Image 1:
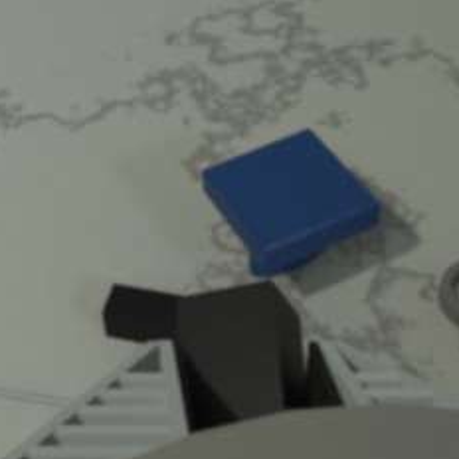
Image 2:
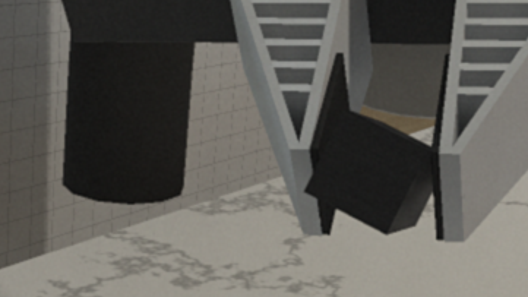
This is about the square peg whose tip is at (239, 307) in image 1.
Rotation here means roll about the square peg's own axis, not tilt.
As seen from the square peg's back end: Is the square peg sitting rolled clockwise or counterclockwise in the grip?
counterclockwise
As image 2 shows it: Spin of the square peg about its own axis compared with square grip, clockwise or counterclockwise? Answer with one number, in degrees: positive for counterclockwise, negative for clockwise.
-24.9
